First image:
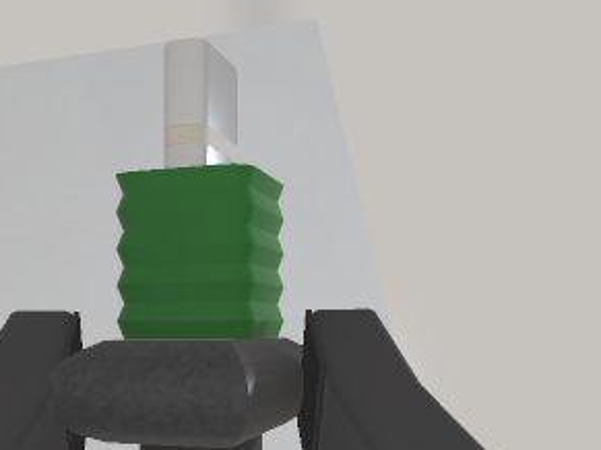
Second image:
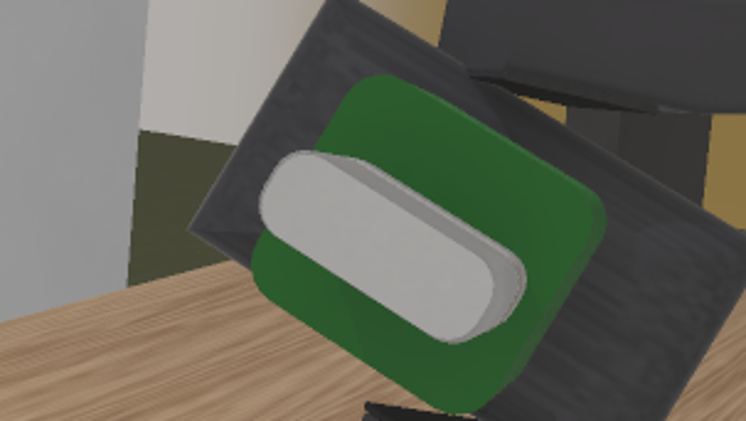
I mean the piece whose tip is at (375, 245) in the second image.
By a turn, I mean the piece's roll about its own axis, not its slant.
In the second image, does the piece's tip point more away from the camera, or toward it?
toward

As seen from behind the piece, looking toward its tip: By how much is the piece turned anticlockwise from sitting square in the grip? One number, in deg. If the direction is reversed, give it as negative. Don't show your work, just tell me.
+20.0
